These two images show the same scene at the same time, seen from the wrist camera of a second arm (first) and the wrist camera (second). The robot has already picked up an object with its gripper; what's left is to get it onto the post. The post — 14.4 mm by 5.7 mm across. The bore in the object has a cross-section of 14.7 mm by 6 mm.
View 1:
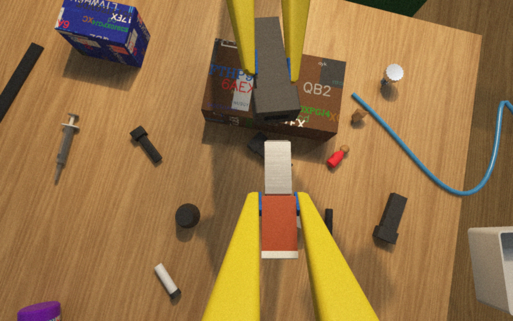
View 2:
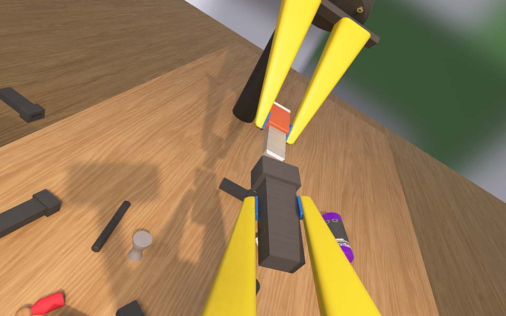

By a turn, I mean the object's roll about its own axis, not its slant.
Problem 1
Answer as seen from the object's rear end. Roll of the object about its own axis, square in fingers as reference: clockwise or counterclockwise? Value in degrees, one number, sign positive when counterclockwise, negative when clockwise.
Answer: -26.7
